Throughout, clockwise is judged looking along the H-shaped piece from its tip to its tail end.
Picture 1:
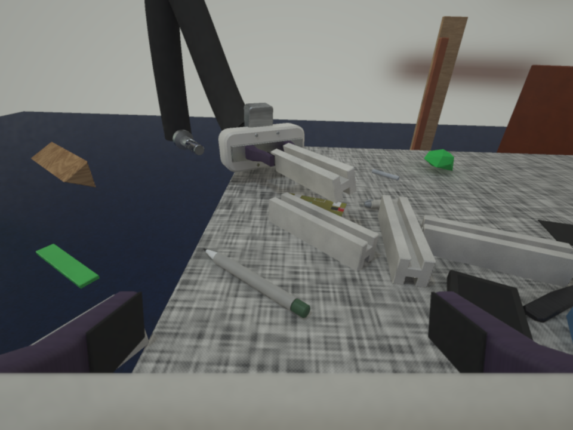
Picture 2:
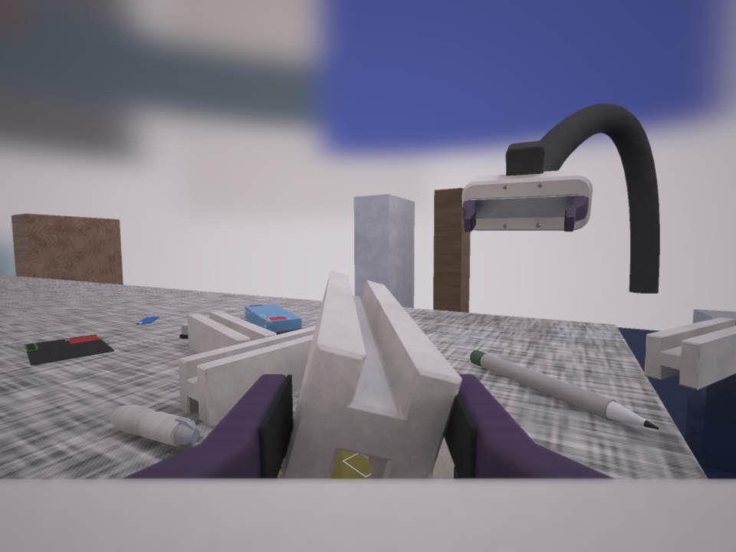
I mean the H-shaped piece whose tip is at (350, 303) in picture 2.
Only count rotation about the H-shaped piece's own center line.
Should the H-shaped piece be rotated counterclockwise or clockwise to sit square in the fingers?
clockwise

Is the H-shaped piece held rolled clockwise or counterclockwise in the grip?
counterclockwise
